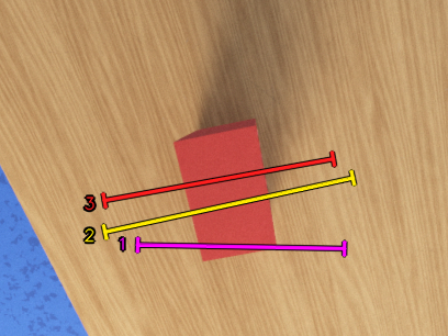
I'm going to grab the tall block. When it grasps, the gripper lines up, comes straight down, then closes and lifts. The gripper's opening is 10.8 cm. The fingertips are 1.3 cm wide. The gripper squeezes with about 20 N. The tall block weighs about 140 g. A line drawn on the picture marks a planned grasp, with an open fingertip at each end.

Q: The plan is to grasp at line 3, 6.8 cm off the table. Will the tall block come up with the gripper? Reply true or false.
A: true
